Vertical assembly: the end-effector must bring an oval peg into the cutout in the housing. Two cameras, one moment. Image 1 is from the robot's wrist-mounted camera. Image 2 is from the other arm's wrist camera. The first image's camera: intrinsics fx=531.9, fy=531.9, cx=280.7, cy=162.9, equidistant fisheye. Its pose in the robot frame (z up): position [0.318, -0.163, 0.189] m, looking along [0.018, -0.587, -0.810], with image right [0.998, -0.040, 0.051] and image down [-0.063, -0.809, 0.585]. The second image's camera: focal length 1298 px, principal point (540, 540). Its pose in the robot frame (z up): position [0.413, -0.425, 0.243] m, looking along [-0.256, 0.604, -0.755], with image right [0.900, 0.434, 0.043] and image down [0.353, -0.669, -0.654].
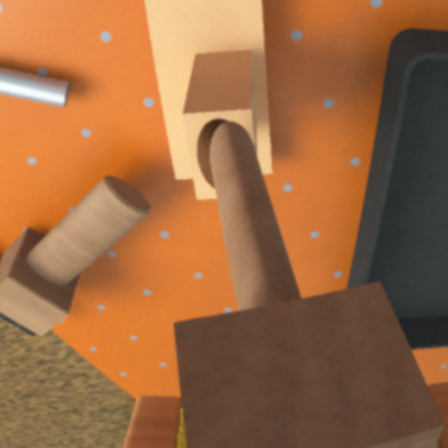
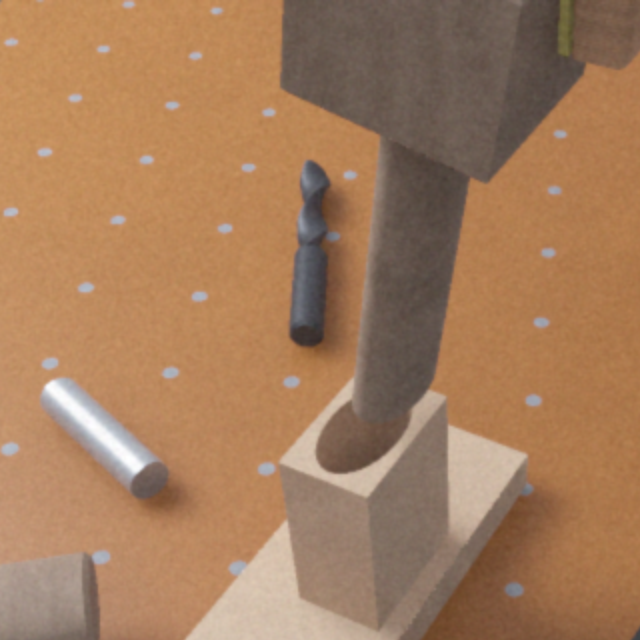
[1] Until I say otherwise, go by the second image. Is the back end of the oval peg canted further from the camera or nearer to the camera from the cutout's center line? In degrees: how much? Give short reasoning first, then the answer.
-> If it were straight, the oval peg would be seen about 48° from end-on
It's seen about 44° from end-on
Its back end leans 48 - 44 = 4° nearer to the camera, so its tip points further from the camera
=> 4° nearer

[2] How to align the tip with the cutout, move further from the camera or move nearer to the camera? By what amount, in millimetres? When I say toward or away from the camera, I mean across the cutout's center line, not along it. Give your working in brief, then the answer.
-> The second image: tip at (394, 385), cutout at (365, 428)
The first image: tip at (232, 156), cutout at (222, 157)
Let g be the gap along the axis, d the offset away from the second image's camera, and s the offset to the right in the second image
s ≈ 6.7 mm
In the second image it looks 8.4 mm out along the axis: 0.72 g + 0.7 d - 0.01 s = 8.4
In the first image it looks -0.3 mm out along the axis: 0.58 g - 0.6 d - 0.55 s = -0.3
Solving: g = 8.9 mm, d = 3.0 mm
=> 3.0 mm nearer

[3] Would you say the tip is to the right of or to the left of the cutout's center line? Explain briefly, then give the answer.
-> Tip at (394, 385), cutout at (365, 428)
Gap along the axis ≈ 9.0 mm
Pushed straight in, it lands at (396, 417)
Its miss has a component of 32.1 px to the right
Scale that way ≈ 4.75 px/mm
Offset = 32.1 / 4.75 = 6.8 mm
=> right

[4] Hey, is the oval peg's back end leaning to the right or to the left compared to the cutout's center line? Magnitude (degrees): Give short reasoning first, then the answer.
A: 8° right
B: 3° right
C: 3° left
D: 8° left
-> Tip at (394, 385)
50 mm back along its center line: (422, 192)
If it were straight, that would be at (382, 177)
The difference has a component of 38.0 px to the right
At about 5.64 px/mm, that's 38.0 / 5.64 = 6.7 mm
Its back end leans asin(6.7 / 50) = 8° that way, so its tip points to the left
=> A

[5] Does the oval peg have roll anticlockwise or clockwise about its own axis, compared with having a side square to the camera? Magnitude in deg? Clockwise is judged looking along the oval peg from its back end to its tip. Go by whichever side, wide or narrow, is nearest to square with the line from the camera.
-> 23° clockwise

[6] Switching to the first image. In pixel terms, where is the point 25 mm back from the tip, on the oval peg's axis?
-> (245, 210)

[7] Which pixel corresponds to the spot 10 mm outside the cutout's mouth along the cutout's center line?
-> (221, 176)

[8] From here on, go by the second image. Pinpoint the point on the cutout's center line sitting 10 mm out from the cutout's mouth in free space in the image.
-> (362, 393)

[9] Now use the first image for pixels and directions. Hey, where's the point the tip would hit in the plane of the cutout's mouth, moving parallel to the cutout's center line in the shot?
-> (233, 140)
